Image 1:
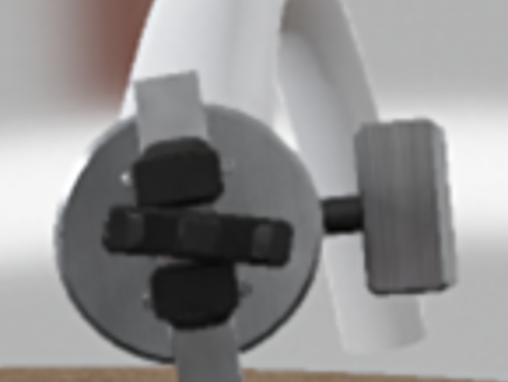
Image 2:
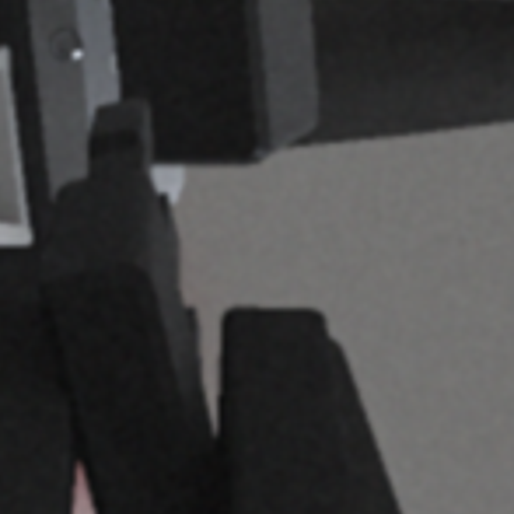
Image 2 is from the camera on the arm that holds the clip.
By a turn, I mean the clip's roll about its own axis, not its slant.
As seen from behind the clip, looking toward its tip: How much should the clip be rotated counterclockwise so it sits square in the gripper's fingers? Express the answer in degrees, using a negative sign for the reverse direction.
-14
